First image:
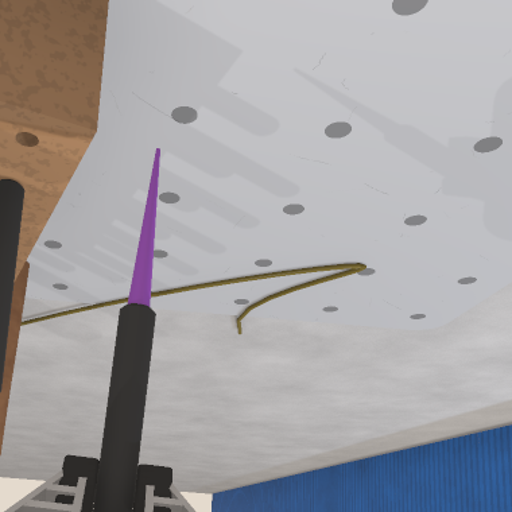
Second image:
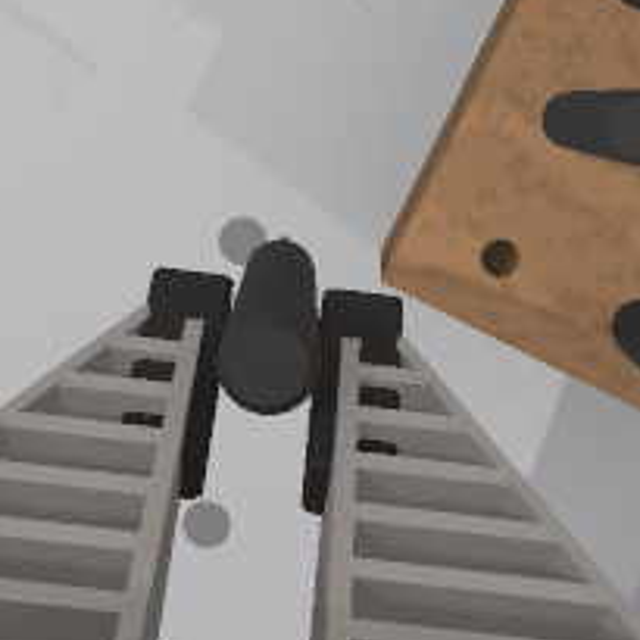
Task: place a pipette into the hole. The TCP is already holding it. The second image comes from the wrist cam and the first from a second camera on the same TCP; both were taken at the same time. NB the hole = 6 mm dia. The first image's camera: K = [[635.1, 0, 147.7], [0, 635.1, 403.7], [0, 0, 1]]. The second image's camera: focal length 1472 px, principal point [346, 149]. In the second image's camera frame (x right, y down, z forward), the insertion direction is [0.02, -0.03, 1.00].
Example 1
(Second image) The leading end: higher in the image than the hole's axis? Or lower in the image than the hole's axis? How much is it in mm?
higher, 3.1 mm
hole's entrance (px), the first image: [27, 139]
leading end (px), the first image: [158, 149]
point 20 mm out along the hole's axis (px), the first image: [18, 210]
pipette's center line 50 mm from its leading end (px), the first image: [135, 332]
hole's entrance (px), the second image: [500, 258]
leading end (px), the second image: [284, 238]
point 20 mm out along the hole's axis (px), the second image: [511, 273]
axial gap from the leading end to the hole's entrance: 0.2 mm
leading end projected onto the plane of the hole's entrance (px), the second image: [284, 238]
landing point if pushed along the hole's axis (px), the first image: [158, 148]
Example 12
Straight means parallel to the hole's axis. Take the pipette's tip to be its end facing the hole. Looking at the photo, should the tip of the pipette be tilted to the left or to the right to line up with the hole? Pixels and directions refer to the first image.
To the left.
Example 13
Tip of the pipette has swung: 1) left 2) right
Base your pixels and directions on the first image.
2
